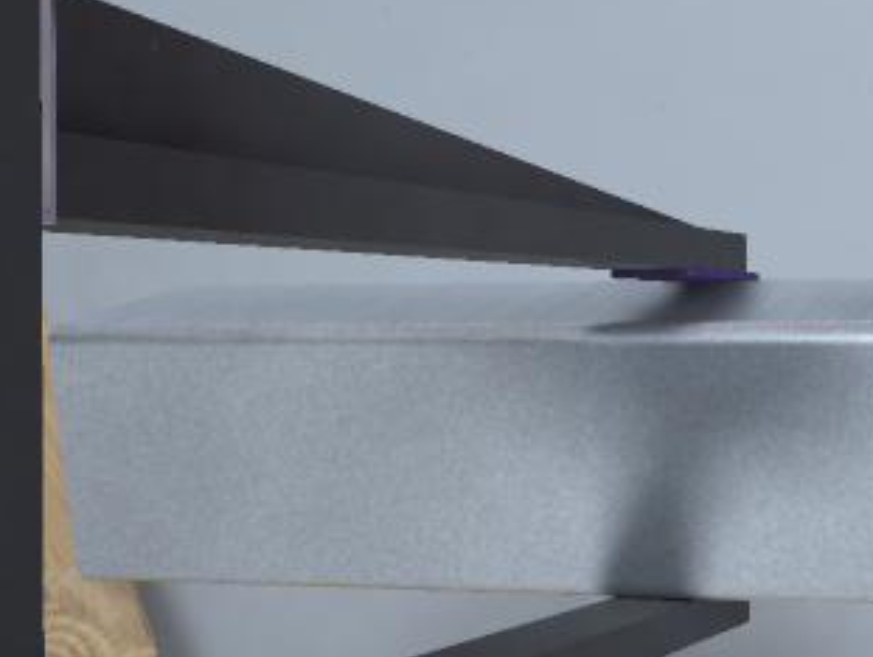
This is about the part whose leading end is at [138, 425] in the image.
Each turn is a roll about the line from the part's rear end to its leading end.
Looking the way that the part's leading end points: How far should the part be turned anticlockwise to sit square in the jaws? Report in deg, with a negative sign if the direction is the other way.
-11
